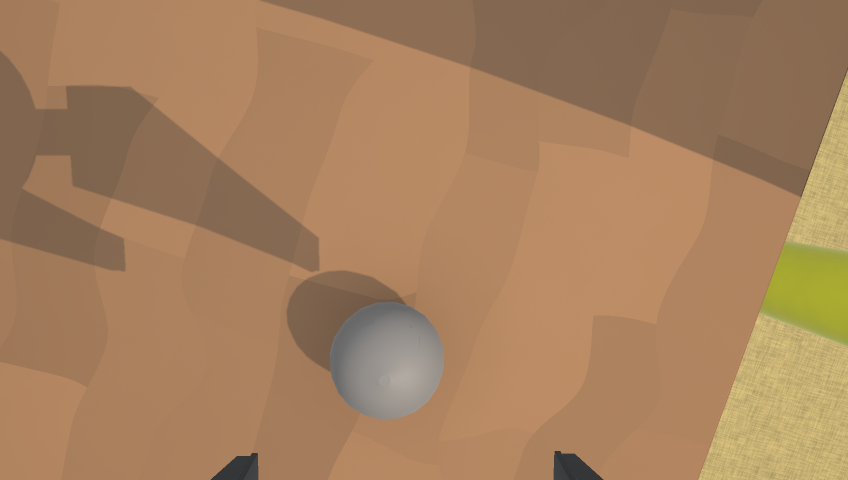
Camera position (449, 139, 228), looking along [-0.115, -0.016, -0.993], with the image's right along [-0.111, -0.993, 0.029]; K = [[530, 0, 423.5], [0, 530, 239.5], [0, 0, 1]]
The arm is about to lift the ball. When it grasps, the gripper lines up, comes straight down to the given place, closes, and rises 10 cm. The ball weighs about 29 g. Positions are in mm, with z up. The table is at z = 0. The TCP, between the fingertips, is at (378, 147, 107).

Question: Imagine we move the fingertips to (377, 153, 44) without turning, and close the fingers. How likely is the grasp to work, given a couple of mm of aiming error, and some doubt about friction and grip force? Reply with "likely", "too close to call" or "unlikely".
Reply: unlikely
